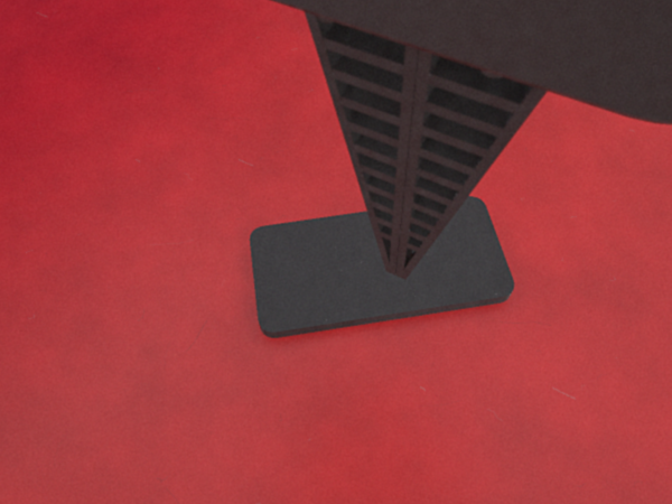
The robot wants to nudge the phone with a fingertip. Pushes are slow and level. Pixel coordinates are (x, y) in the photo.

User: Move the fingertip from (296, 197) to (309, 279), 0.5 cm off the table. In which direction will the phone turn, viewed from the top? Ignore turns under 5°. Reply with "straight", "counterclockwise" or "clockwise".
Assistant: counterclockwise
